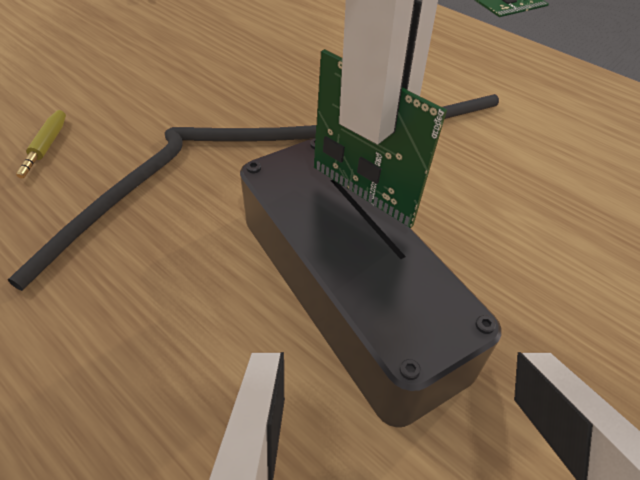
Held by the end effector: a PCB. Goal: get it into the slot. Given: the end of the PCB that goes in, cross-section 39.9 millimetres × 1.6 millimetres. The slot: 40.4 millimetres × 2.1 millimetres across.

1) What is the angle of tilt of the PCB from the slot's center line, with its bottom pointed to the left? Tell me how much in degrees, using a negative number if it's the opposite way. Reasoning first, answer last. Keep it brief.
Bottom at [361, 195]
20 mm back along its center line: [369, 146]
If it were straight, that would be at [367, 146]
The difference has a component of 1.9 px to the right
At about 3.41 px/mm, that's 1.9 / 3.41 = 0.6 mm
Its tail end leans asin(0.6 / 20) = 2° that way, so its bottom points to the left
Answer: 2

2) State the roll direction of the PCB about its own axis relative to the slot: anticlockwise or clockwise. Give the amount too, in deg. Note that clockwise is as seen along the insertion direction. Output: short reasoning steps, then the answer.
Across its bottom, its midline runs from [315, 167] to [411, 227]
Matched to the slot, that would run from [328, 160] to [398, 236]
So it's rolled about 18° anticlockwise
Answer: anticlockwise, 18°

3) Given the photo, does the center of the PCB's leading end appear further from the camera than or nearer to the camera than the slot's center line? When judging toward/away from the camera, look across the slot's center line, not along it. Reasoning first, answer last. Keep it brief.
Bottom at [361, 195], slot at [365, 216]
Gap along the axis ≈ 5.3 mm
Pushed straight in, it lands at [359, 207]
Its miss has a component of 8.3 px further from the camera
Scale that way ≈ 2.18 px/mm
Offset = 8.3 / 2.18 = 3.8 mm
Answer: further

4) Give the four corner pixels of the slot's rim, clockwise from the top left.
[330, 180], [335, 178], [406, 256], [400, 259]

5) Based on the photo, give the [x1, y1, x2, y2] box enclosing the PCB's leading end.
[313, 166, 413, 228]

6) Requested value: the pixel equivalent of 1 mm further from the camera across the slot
2.2

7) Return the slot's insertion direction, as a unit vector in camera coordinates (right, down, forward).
[-0.03, 0.65, 0.76]

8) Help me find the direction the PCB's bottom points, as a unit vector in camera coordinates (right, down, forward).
[-0.06, 0.65, 0.76]

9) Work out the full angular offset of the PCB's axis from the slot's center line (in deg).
2°
